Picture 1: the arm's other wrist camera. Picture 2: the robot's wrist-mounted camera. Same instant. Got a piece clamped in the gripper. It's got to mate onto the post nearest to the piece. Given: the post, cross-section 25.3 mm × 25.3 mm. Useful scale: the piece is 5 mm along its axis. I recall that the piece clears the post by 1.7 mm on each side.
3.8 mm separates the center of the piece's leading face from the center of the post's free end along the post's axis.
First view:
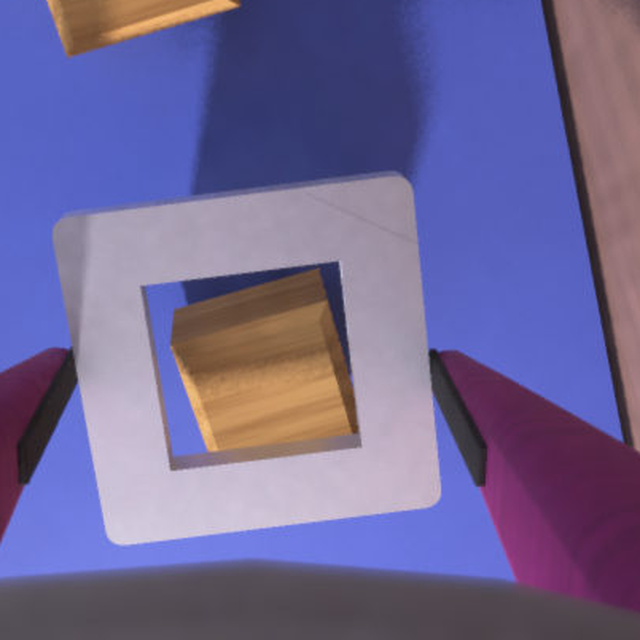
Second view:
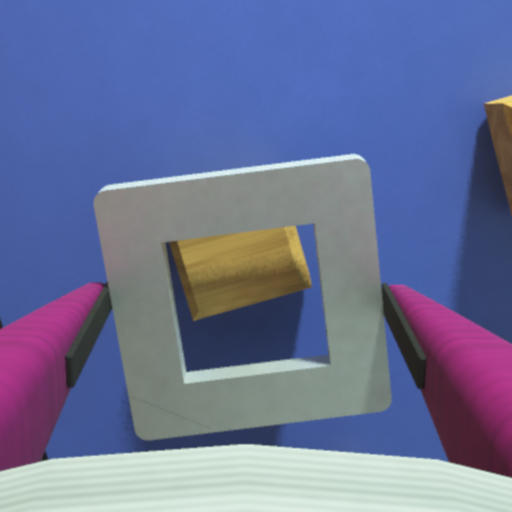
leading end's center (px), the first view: (253, 356)
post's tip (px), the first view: (271, 398)
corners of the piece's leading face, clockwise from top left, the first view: (56, 212), (406, 168), (436, 490), (113, 530)
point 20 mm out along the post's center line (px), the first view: (278, 467)
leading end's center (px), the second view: (248, 296)
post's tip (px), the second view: (234, 247)
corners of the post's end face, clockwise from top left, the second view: (167, 210), (270, 181), (300, 282), (198, 311)
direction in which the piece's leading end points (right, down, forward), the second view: [-0.02, -0.24, 0.97]
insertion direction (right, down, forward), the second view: [0.01, -0.13, 0.99]
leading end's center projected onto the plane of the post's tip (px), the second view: (248, 291)
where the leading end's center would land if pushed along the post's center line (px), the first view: (253, 346)

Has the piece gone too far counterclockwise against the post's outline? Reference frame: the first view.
No

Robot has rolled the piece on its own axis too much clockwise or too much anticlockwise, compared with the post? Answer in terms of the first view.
clockwise

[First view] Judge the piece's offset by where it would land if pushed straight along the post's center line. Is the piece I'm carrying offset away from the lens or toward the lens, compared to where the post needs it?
It's offset toward the lens.

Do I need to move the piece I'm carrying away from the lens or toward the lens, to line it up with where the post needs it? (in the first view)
I need to move it away from the lens.

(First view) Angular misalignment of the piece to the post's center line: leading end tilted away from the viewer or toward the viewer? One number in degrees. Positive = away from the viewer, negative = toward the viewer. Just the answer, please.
6.4

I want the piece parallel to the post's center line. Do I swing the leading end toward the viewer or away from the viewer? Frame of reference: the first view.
toward

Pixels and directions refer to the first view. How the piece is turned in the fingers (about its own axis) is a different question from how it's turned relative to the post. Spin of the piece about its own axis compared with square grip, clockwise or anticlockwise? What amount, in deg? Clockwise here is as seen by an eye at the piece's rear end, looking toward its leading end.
anticlockwise, 7.9 degrees

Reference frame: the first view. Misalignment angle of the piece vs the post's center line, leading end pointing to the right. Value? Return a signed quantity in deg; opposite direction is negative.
1.4

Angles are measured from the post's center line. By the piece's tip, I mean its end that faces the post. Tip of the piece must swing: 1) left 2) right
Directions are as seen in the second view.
2
